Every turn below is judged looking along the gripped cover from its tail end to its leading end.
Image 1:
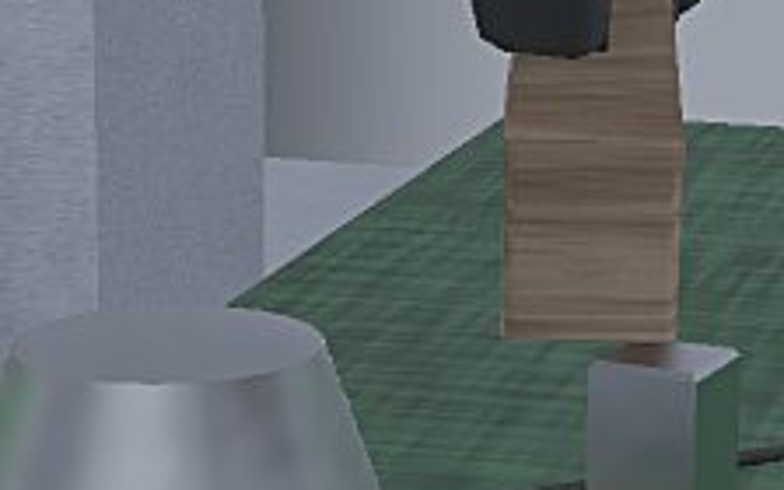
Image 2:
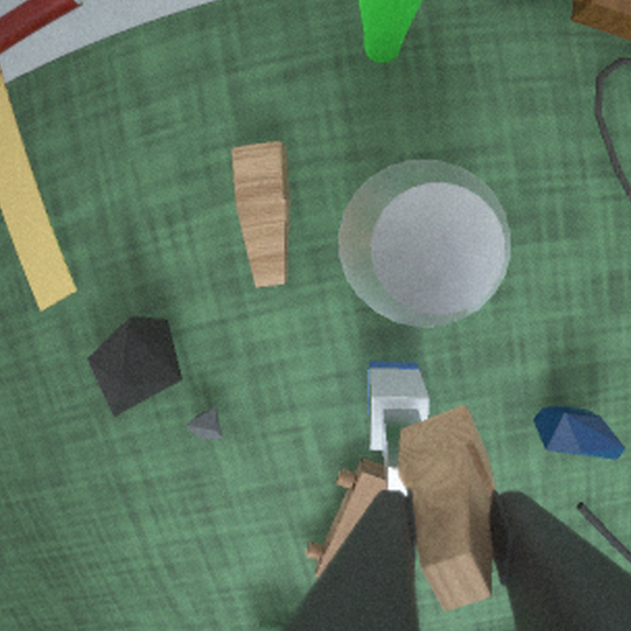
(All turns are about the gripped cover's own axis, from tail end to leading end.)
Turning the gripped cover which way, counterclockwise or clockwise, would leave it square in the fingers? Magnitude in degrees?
clockwise, 26°
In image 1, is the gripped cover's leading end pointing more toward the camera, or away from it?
away
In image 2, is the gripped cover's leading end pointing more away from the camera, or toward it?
away
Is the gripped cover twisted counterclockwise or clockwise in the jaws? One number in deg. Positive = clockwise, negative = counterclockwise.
-26
